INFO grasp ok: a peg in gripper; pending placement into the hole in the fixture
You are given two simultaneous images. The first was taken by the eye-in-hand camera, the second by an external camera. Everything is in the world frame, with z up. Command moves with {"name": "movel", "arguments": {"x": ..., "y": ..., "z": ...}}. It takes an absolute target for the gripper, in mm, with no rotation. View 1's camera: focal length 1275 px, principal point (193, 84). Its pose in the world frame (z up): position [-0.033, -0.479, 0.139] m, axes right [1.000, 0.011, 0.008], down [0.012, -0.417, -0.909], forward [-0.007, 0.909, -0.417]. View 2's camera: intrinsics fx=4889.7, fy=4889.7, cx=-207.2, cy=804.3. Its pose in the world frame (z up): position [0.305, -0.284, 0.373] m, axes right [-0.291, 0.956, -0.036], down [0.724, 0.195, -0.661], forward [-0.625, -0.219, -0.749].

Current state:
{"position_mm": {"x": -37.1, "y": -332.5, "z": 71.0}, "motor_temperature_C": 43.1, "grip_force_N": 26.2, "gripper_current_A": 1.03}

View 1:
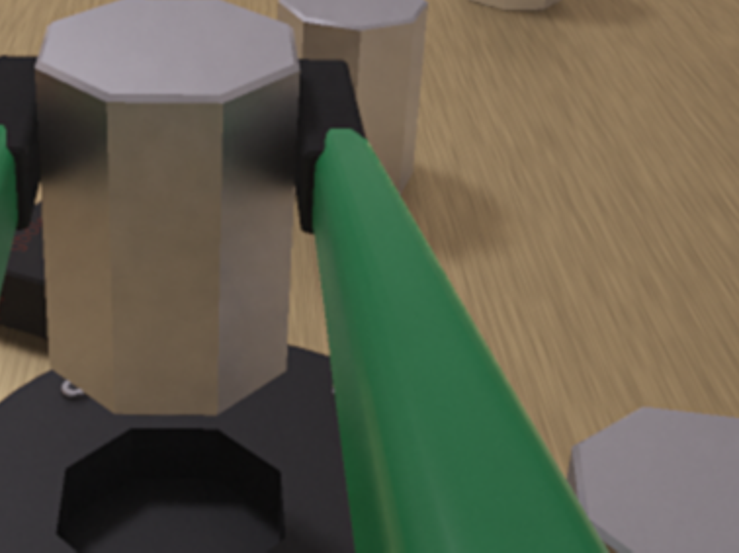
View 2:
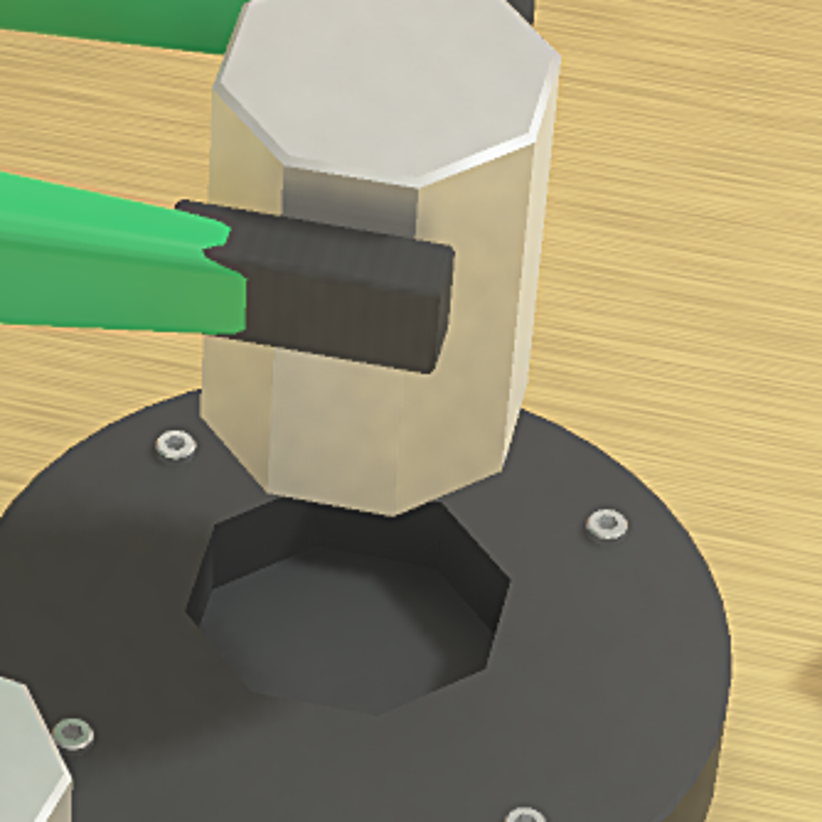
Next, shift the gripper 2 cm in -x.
{"name": "movel", "arguments": {"x": -57.1, "y": -332.5, "z": 71.0}}

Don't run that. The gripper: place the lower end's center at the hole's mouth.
{"name": "movel", "arguments": {"x": -36.8, "y": -332.6, "z": 44.6}}

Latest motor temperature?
43.1 C
